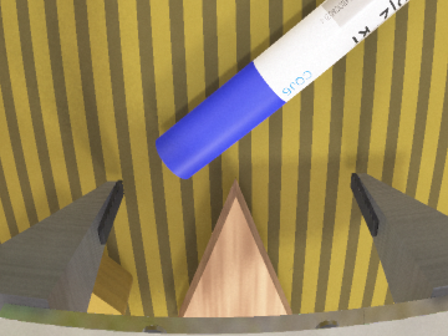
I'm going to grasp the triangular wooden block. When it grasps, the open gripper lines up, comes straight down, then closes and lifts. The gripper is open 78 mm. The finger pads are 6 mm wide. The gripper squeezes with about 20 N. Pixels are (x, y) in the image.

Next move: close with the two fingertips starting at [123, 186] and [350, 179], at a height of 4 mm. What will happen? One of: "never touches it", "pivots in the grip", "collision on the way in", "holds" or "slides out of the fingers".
holds
